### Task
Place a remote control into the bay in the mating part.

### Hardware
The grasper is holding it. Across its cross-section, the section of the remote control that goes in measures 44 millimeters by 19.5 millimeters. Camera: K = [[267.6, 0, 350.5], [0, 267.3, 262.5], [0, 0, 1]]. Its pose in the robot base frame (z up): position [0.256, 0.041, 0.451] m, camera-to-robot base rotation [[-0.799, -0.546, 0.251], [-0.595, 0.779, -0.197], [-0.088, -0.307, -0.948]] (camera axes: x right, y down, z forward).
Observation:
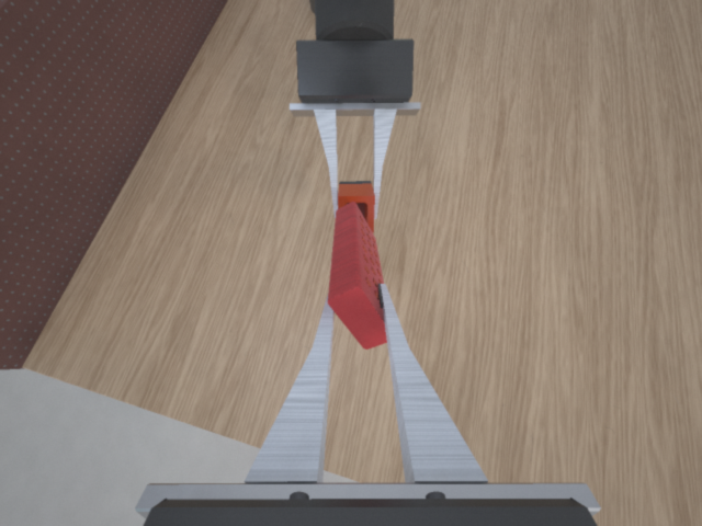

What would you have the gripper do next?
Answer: Swing the remote control's back end 2° toward the viewer, pivoting on its tip. Turn it 28° clockwise, as seen from its back end. Move the remote control 6 mm away from the viewer. Then slide it straight in.
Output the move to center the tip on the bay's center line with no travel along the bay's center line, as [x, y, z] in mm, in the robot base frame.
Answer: [-2.2, 3.1, -4.5]
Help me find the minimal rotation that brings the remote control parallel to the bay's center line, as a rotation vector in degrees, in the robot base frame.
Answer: [2, 1, 0]
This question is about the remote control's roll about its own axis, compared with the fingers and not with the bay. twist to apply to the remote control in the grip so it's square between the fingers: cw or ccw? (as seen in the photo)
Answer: cw
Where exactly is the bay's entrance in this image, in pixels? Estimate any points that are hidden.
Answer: [356, 226]
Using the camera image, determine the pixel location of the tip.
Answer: [356, 226]
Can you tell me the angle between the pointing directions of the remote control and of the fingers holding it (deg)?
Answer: 1°
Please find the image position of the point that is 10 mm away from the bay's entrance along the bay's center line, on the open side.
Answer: [356, 230]
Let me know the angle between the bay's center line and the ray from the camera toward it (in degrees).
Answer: 23°
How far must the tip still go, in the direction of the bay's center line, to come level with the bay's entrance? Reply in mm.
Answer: Hard to tell from this far: about 0 to 21 mm. A closer look would settle it.
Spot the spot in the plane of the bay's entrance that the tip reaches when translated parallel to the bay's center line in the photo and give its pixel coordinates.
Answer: [356, 220]
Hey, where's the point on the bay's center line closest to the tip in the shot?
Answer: [356, 232]
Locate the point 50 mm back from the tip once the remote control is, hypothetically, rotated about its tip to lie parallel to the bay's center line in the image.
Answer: [358, 253]
